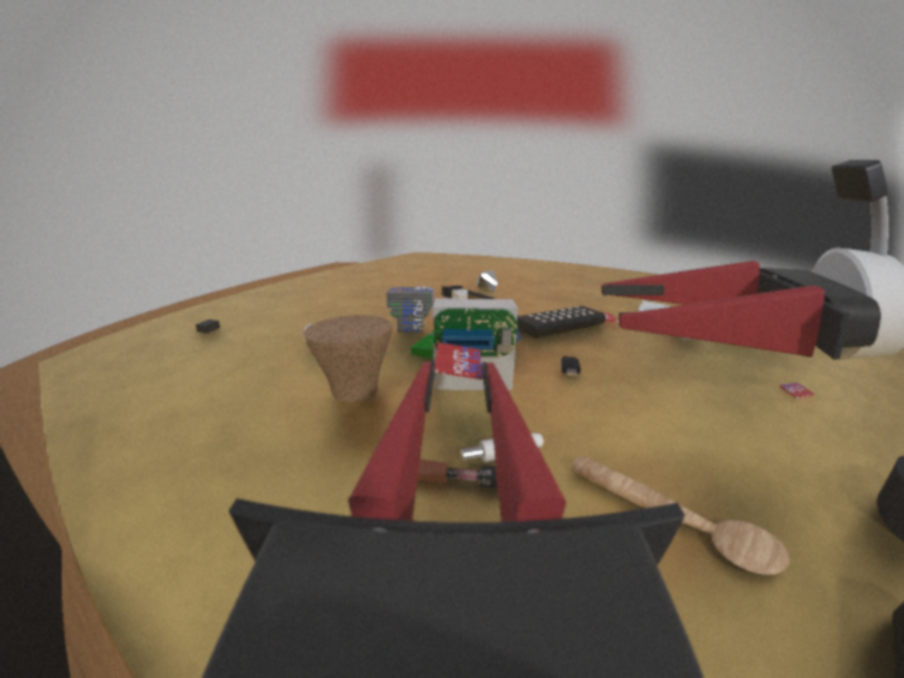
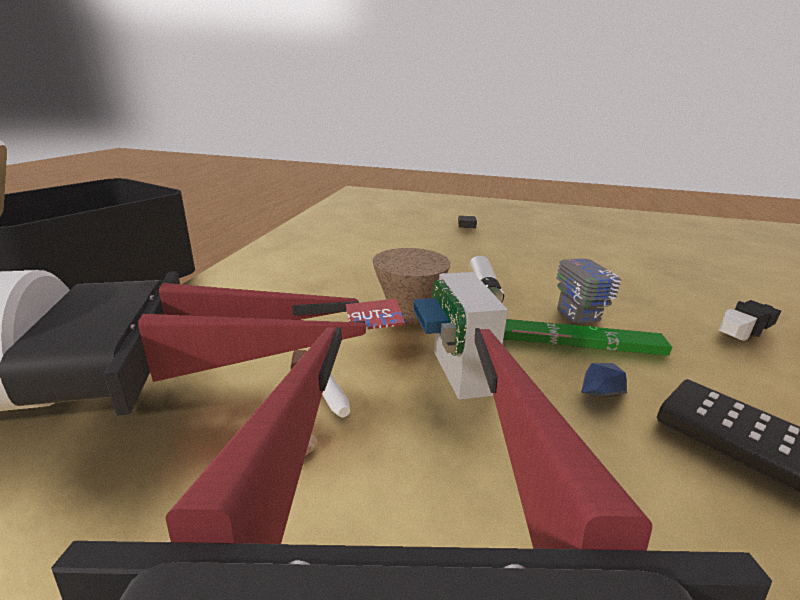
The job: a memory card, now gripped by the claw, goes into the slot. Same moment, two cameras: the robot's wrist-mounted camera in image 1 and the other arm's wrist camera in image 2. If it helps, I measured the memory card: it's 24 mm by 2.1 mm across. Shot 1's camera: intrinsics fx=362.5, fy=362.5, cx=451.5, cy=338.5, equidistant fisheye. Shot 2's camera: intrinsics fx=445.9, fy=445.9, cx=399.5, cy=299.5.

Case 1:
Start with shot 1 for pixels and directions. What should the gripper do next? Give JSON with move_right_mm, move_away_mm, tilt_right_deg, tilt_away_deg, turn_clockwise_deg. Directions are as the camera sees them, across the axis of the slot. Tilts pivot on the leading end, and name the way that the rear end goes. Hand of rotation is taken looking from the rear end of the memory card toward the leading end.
{"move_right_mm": 5.5, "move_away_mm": 1.4, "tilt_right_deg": 0, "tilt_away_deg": -3, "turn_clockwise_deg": -10}
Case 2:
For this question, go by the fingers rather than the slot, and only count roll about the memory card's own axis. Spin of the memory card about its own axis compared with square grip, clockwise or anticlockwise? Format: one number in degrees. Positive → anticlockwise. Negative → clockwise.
-10
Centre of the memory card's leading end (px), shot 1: (458, 347)
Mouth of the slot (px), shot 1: (468, 343)
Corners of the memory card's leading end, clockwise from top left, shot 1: (438, 342), (479, 349), (478, 352), (437, 345)
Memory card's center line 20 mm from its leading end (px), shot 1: (458, 363)
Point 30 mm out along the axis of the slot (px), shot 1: (469, 363)
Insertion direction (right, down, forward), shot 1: [0.02, -0.34, 0.94]
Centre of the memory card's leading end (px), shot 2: (400, 311)
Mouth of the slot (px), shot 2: (419, 316)
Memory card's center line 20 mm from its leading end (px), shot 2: (368, 315)
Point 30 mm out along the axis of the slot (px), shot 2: (370, 319)
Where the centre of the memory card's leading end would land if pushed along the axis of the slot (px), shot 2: (417, 310)
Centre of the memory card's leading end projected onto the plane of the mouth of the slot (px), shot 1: (458, 341)
